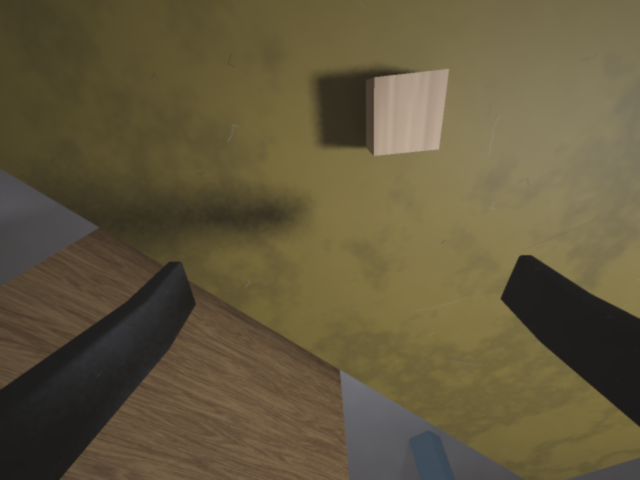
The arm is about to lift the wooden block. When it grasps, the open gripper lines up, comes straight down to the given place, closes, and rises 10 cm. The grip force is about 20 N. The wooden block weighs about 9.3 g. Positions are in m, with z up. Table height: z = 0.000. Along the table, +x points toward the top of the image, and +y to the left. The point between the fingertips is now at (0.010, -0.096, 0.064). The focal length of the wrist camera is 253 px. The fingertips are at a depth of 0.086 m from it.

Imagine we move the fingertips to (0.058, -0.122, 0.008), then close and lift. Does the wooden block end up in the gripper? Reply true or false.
true

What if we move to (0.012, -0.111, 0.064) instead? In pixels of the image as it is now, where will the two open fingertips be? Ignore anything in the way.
(231, 280) and (553, 274)
